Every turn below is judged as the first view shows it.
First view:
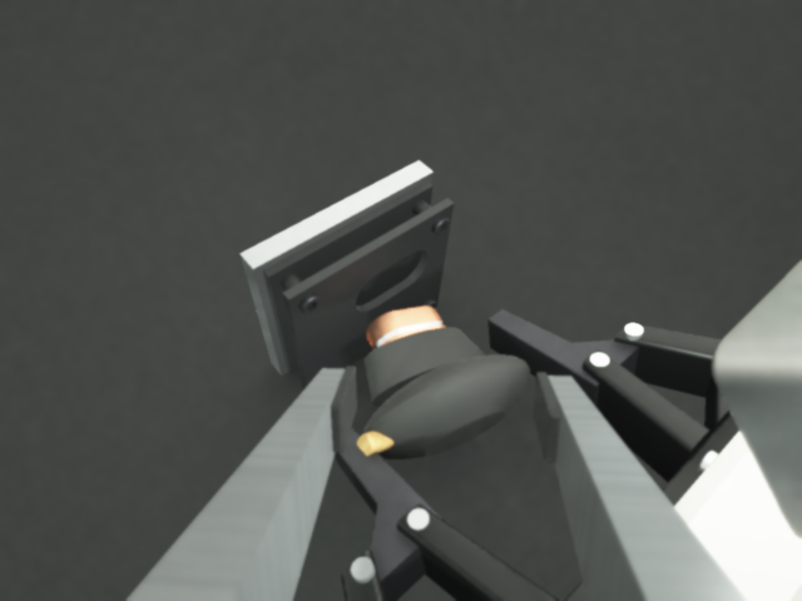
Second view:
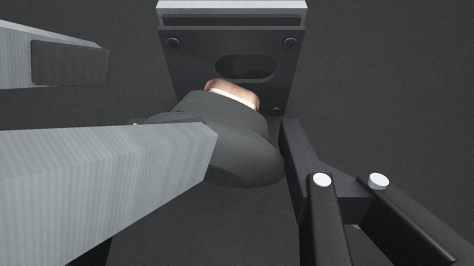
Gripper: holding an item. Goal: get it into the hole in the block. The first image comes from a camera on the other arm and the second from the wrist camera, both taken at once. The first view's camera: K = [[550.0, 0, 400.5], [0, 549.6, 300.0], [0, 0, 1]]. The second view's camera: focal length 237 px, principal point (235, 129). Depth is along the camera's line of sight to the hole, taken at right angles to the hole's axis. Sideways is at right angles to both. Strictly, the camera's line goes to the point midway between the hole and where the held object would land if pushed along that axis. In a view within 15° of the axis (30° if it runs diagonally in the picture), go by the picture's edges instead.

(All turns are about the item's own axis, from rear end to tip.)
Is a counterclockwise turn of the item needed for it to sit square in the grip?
Yes
